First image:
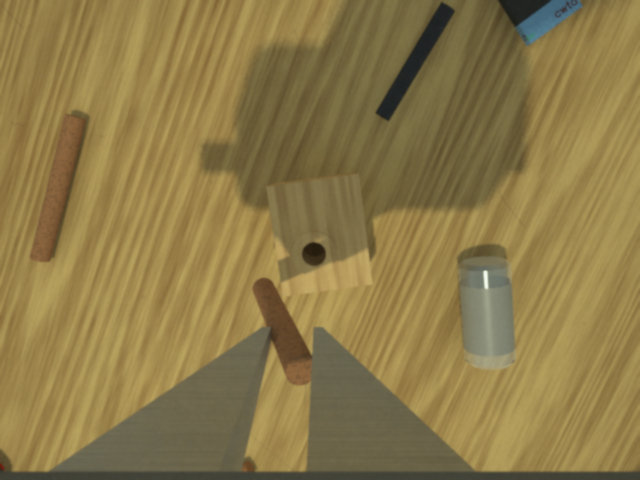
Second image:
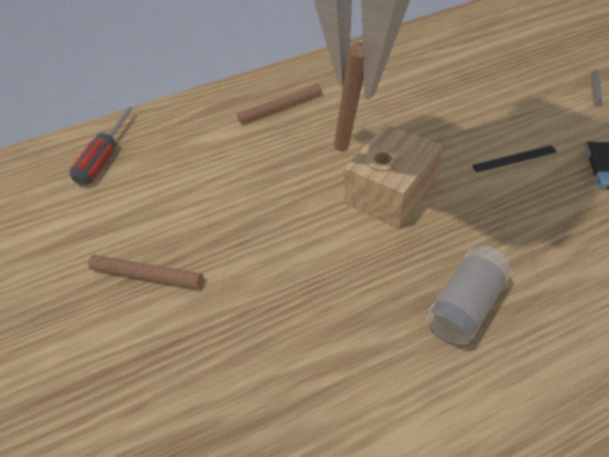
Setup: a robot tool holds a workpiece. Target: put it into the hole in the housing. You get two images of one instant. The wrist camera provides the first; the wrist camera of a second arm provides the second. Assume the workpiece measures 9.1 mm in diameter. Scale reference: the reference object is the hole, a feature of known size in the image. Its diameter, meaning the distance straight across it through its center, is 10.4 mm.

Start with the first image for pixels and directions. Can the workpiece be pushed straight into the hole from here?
Not yet. Swing the workpiece's tail end 14.9 deg to the left and 4.8 deg toward the top of the picture, pivoting on its leading end. Move the workpiece 0.021 m to the right and 0.013 m toward the top of the picture. Then slide it straight in.
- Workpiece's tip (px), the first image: x=263, y=288
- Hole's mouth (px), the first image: x=314, y=254
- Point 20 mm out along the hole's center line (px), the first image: x=313, y=263
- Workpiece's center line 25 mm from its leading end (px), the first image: x=273, y=310
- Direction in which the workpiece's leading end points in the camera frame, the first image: [-0.26, -0.23, 0.94]
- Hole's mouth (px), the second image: x=382, y=158
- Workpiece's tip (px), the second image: x=341, y=145
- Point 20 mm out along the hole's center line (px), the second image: x=384, y=131
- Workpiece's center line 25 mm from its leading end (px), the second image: x=346, y=117
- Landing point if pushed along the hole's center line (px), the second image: x=341, y=154
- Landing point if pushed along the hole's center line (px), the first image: x=265, y=283
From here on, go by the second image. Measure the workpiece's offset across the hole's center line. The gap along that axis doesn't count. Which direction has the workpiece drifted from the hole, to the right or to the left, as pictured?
It has drifted to the left.
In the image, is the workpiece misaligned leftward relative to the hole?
Yes
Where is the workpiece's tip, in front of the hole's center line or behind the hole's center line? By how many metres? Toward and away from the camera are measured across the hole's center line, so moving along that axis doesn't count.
0.003 m behind
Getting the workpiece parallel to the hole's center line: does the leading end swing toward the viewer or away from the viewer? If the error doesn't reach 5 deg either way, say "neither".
Toward
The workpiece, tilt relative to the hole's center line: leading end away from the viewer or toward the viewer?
Away
